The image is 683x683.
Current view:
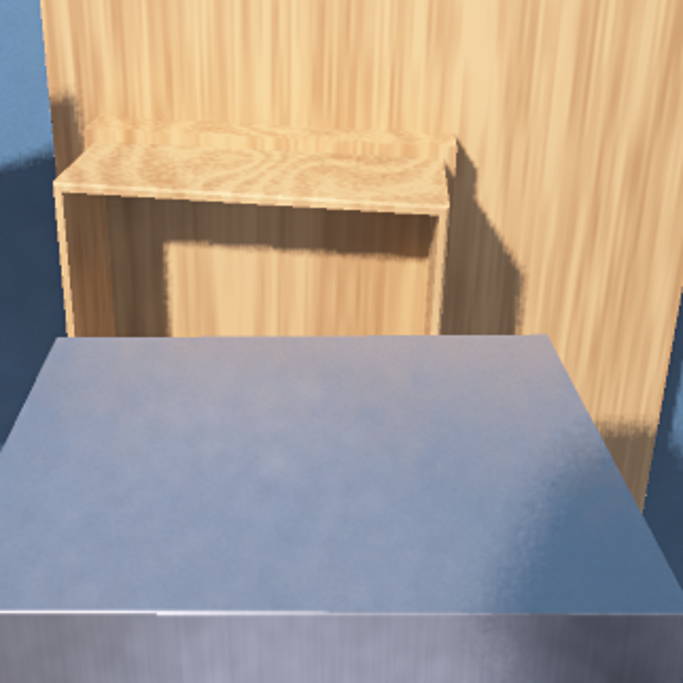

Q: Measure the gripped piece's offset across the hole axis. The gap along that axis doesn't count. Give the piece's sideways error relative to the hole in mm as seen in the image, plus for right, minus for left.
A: +12 mm
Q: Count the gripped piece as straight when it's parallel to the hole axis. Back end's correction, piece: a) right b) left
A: b
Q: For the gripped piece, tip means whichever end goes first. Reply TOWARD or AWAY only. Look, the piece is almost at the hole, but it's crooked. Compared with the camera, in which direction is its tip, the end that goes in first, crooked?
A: AWAY
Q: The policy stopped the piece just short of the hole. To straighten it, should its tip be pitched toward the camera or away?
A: Its tip should be pitched toward the camera.
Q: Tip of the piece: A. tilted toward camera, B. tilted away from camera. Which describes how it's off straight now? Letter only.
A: B
